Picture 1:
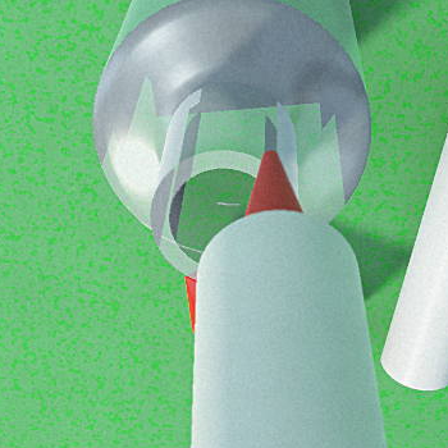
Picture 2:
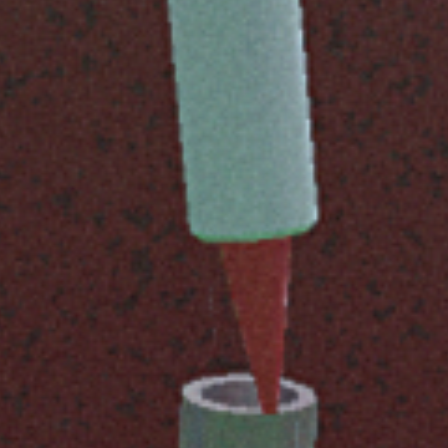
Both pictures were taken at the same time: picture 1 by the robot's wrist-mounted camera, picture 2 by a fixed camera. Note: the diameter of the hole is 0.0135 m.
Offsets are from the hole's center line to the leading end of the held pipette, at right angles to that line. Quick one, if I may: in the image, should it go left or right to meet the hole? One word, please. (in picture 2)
left

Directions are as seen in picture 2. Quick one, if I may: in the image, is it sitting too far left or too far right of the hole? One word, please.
right

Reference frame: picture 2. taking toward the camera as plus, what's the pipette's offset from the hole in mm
+9.5 mm

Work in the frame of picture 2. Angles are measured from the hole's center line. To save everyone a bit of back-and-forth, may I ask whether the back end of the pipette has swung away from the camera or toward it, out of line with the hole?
Away

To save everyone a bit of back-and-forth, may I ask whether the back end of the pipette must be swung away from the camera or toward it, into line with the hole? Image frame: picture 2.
Toward

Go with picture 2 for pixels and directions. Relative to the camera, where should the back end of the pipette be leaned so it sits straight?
Toward the camera

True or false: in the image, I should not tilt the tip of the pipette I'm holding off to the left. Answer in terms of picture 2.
False

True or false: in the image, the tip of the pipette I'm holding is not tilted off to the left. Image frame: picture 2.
True
